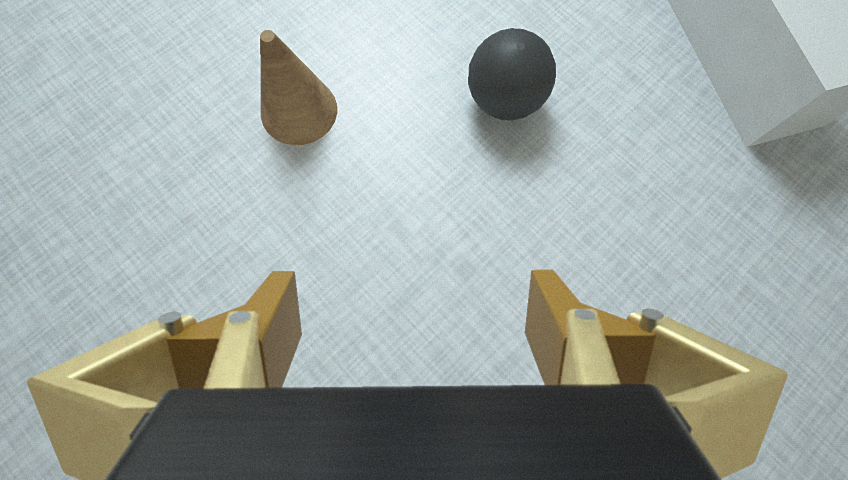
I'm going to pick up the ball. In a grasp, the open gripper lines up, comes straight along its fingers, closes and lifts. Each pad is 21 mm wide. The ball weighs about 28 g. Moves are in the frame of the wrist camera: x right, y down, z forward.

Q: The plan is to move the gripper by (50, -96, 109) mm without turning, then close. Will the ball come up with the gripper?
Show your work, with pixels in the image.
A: Open fingertips: (451, 88) and (578, 88)
Their height above the table: 23 mm
Way in: clear.
The fingers overlap it by 17 mm from their tips.
Width at the pads: 43 mm
Once gripped, the pads press on it about 15° from head-on.
Weight: about 28 g
Center of mass: (511, 75)
The pads can hold that.
Answer: Yes

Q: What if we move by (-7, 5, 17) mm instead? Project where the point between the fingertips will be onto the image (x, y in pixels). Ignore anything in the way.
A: (392, 312)

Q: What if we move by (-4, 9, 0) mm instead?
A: (399, 336)

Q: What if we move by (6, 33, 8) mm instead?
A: (433, 408)

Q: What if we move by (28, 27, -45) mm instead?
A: (559, 476)
